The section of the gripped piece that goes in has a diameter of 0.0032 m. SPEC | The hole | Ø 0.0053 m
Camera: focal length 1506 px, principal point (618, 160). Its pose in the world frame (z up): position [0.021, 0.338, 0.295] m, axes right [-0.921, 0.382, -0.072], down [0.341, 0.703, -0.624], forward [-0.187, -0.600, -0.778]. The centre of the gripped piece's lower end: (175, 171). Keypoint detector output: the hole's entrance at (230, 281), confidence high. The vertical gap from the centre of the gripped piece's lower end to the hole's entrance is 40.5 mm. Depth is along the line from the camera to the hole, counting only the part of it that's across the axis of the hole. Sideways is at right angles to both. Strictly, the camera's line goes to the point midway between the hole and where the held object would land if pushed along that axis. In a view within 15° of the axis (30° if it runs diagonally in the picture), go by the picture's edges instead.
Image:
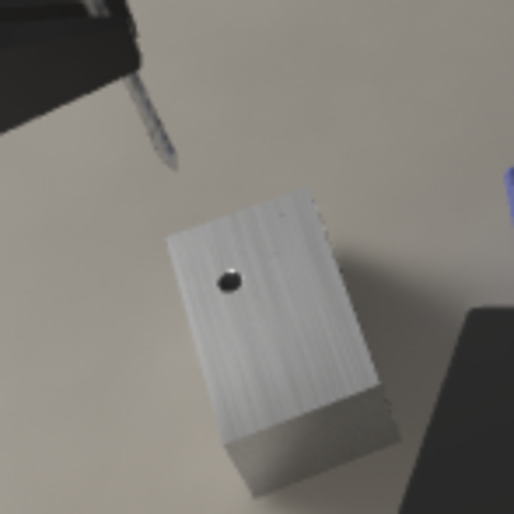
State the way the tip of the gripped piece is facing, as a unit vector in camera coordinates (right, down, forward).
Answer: [0.07, 0.63, 0.78]

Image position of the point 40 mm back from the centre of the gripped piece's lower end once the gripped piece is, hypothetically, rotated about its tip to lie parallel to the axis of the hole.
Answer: (108, 34)

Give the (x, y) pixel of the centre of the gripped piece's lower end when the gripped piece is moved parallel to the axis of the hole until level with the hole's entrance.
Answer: (230, 284)

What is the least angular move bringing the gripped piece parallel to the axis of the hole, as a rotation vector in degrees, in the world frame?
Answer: [0, 0, 0]

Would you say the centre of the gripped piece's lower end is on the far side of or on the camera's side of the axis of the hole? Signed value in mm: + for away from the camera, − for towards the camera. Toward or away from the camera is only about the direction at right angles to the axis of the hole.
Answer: -0.7

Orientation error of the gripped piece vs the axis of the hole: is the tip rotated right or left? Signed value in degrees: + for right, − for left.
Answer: 0

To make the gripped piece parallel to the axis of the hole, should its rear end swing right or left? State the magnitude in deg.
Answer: 0 degrees

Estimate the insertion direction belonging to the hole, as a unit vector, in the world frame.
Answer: [0.00, 0.00, -1.00]

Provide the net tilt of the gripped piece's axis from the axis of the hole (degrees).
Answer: 0 degrees
